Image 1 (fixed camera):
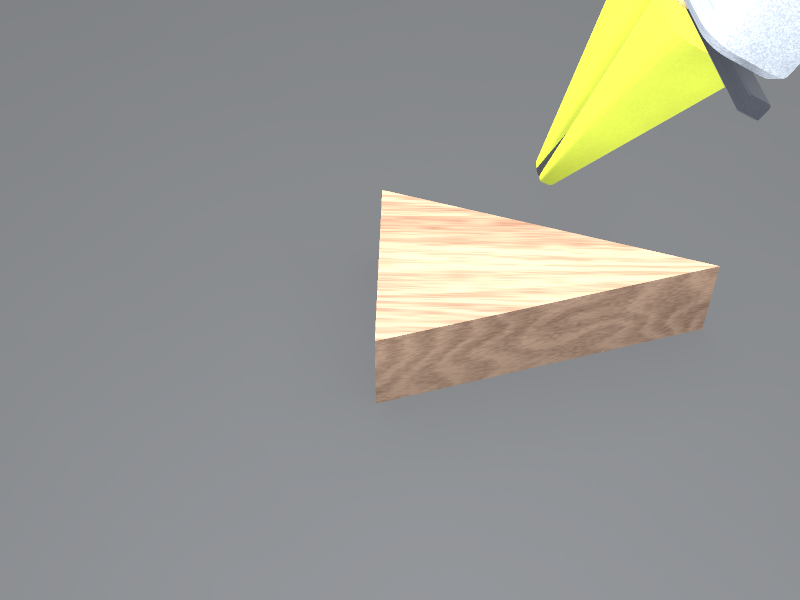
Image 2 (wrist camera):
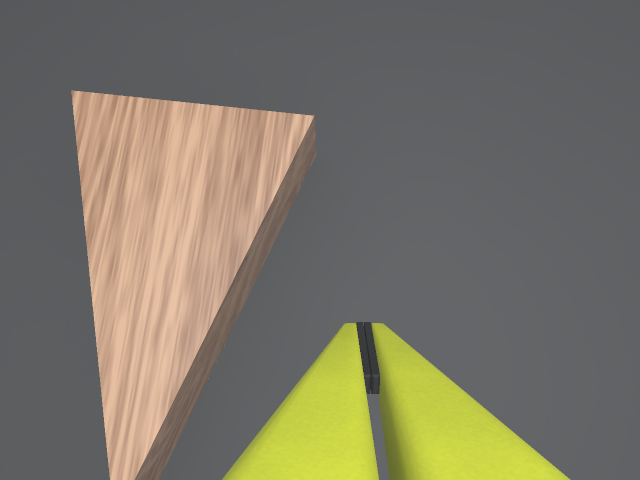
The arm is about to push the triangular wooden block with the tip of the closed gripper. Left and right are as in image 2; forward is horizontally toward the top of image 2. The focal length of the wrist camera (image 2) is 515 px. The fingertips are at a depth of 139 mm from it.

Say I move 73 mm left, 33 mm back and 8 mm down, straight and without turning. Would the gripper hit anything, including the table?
Yes.

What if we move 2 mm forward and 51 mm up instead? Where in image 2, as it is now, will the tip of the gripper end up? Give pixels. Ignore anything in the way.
[383, 307]

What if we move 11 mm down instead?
[360, 331]
